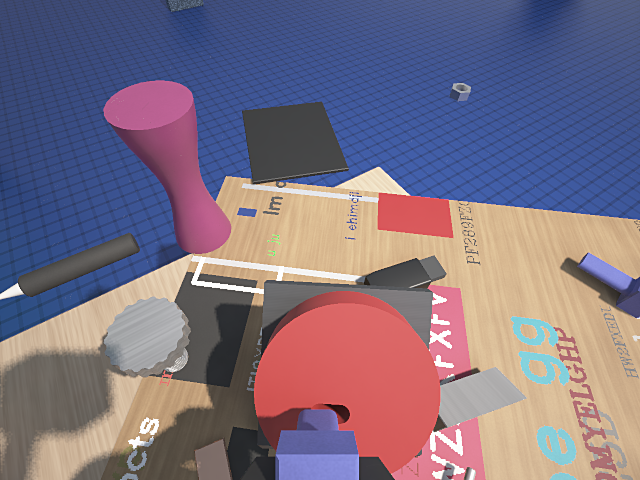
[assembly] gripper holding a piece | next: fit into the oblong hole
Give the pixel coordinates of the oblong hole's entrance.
(329, 413)
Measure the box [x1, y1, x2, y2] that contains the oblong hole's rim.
[310, 403, 349, 423]
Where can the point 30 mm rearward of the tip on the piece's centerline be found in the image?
(317, 463)
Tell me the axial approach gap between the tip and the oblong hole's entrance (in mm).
8.7 mm
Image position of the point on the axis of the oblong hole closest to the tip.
(330, 426)
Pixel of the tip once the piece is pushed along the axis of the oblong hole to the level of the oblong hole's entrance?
(318, 405)
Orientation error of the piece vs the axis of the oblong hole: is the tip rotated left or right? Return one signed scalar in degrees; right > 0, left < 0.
-1
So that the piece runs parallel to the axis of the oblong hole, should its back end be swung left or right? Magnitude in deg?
left, 1°
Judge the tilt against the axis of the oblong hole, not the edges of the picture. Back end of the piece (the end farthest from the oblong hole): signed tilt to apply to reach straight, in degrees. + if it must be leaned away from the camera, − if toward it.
9°
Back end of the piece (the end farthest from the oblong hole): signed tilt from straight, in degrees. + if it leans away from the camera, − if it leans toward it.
-9°
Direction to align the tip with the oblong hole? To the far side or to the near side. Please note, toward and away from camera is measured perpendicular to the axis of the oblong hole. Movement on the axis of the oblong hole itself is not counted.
far side
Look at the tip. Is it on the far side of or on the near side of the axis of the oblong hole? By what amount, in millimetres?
near side, 3.2 mm
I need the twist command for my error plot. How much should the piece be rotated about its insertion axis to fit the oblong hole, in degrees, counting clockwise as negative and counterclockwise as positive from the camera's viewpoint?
-3°
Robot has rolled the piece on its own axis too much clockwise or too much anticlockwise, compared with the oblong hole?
anticlockwise
